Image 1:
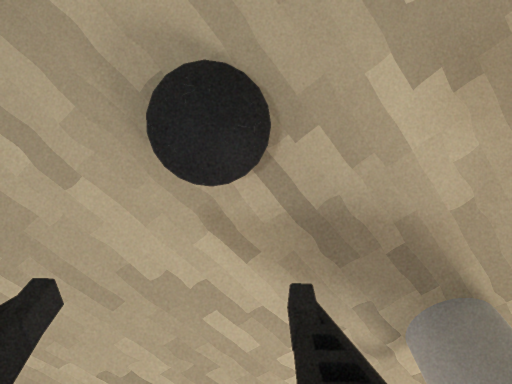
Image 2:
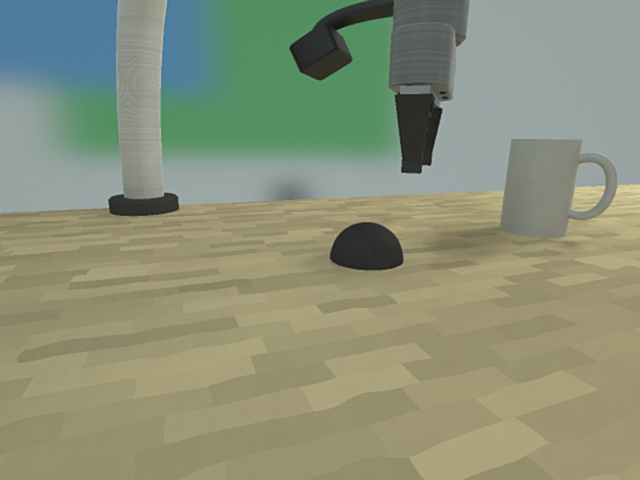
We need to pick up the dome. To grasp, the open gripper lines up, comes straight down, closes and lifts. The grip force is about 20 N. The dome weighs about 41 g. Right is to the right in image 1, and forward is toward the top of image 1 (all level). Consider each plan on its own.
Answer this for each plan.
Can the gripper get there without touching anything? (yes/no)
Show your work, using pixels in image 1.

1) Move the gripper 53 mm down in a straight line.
Path of the gripper's tip: [175, 293] to [199, 214]
Height above the table: 80 mm to 27 mm
Nothing is in the way.
Answer: yes

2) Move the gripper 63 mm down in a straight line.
Path of the gripper's tip: [175, 293] to [202, 205]
Height above the table: 80 mm to 17 mm
Nothing is in the way.
Answer: yes
